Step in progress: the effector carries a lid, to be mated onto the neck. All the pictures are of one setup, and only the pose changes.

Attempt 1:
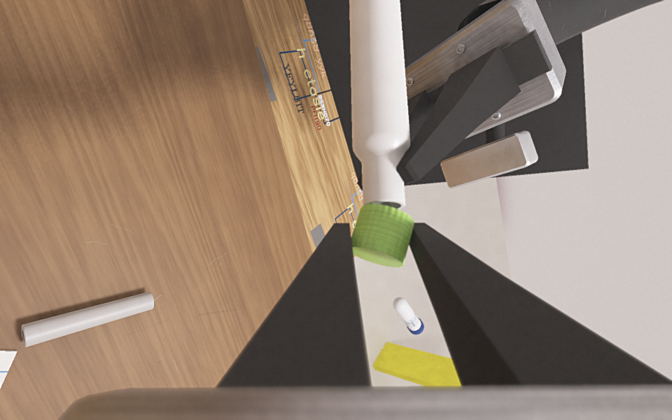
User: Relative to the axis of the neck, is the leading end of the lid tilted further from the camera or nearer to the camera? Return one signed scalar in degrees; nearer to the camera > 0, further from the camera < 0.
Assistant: -7

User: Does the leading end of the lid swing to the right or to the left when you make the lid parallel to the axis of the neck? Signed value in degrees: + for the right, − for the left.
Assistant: -17

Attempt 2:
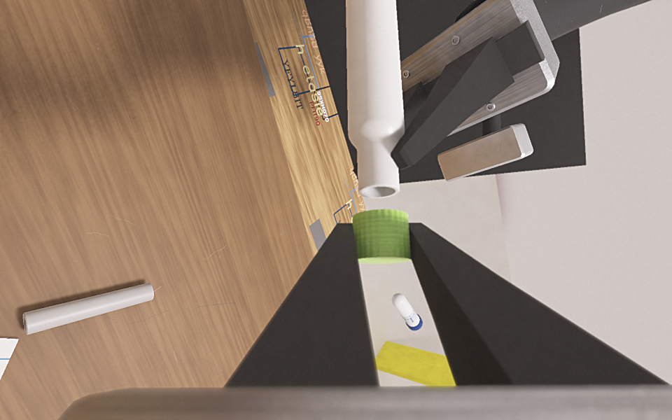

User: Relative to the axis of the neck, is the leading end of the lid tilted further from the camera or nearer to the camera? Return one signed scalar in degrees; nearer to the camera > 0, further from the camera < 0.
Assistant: 0

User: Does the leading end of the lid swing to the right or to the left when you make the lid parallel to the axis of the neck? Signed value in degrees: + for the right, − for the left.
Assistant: 0
